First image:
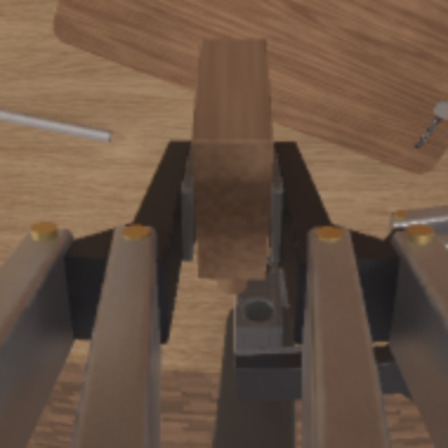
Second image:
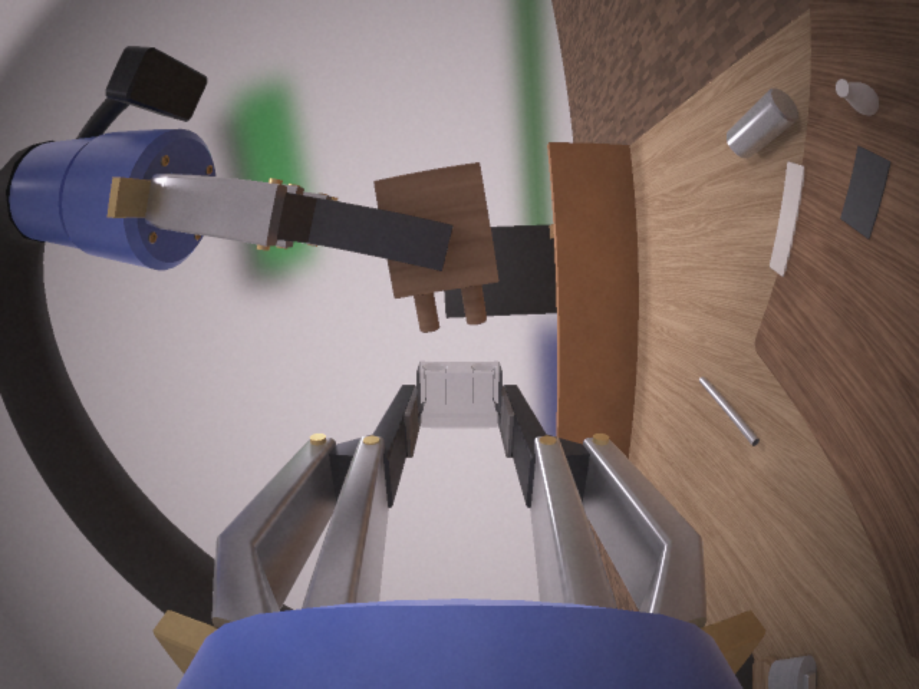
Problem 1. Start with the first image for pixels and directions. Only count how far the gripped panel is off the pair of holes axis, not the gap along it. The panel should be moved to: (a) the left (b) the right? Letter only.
b
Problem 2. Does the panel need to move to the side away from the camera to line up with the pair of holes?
Yes
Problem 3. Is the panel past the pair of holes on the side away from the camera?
No
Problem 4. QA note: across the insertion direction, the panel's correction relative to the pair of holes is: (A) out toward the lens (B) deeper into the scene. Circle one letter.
B
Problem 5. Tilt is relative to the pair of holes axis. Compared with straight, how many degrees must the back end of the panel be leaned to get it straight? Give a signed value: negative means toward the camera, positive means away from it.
+9°
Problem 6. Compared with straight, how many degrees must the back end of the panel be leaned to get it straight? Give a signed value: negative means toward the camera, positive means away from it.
+9°
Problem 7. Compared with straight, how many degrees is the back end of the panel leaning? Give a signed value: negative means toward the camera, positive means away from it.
-9°
